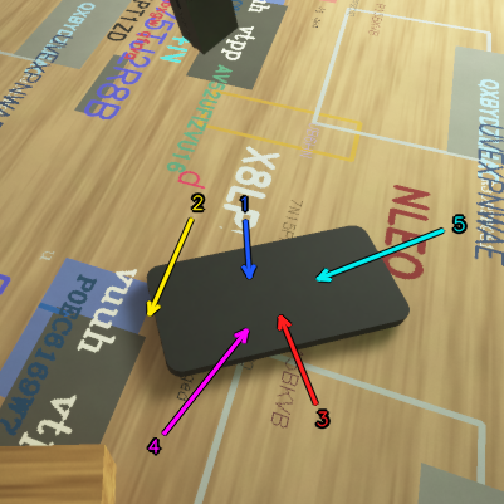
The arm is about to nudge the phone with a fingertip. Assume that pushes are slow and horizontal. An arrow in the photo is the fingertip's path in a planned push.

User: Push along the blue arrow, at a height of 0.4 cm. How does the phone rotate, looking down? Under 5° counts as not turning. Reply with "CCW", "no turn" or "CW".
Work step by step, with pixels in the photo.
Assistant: The push goes from [245, 221] to [249, 276].
In the photo, it goes mostly down.
The center of mass is at [273, 295].
The push's line passes left of the center of mass.
Pushing down, left of the center of mass, turns it counterclockwise.
Answer: CCW
